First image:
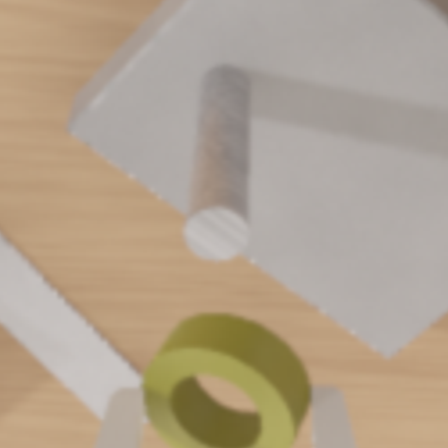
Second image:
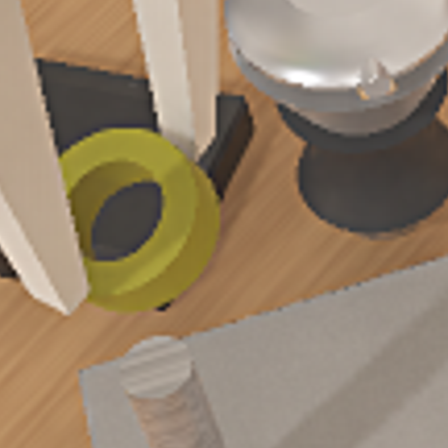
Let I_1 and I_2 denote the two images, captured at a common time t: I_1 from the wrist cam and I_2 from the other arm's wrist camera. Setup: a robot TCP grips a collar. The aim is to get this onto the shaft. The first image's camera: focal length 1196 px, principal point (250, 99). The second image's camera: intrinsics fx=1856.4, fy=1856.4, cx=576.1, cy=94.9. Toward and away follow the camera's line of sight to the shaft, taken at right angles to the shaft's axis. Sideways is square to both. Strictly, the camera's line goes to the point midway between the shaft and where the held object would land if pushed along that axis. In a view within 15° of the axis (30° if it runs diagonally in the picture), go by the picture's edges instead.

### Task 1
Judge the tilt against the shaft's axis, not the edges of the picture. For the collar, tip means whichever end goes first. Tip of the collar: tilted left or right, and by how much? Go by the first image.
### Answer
Right by 19.8°
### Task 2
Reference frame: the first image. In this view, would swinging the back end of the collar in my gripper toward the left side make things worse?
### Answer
Yes
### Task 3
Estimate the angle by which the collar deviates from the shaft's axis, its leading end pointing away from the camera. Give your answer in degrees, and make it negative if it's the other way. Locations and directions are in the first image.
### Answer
-1.7
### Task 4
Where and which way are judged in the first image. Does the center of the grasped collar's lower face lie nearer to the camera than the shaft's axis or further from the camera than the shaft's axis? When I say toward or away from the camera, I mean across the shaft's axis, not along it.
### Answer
further
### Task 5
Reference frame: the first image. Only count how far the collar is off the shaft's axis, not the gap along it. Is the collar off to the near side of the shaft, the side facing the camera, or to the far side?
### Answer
far
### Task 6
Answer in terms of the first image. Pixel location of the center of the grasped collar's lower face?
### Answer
(237, 374)
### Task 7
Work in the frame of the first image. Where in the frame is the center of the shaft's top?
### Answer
(216, 234)
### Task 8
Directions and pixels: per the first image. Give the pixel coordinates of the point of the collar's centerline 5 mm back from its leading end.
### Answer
(222, 401)
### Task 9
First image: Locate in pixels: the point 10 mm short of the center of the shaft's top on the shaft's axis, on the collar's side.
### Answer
(214, 277)
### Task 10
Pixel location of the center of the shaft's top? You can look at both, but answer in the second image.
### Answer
(155, 367)
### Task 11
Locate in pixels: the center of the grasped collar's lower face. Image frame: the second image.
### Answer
(139, 230)
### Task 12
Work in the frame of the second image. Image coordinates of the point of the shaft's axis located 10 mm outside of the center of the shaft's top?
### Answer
(138, 323)
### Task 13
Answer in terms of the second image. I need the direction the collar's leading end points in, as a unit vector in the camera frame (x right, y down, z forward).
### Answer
[0.20, 0.37, 0.91]
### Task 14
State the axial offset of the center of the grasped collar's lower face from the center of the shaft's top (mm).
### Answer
26.8
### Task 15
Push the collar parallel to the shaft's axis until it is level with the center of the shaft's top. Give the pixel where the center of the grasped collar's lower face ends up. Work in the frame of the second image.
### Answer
(187, 354)
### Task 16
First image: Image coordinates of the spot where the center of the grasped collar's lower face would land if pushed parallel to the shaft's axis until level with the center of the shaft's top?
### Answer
(240, 247)
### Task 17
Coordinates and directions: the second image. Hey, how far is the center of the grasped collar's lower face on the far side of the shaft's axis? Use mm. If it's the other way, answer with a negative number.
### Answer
+0.1
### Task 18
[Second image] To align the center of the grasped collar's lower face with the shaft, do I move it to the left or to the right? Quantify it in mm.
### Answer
4.2 mm left
